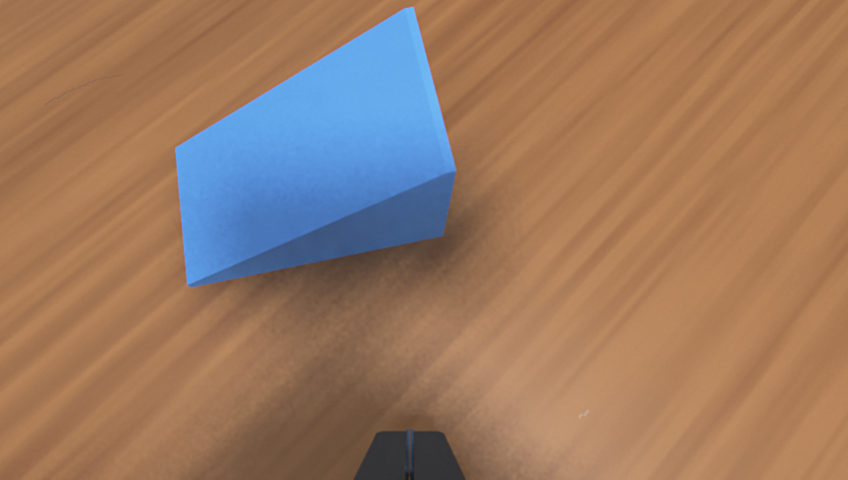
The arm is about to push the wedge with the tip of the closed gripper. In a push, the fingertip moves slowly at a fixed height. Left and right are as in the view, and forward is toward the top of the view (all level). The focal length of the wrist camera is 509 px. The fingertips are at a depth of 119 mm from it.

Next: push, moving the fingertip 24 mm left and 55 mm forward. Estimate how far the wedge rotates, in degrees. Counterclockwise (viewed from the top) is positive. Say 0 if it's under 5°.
-12
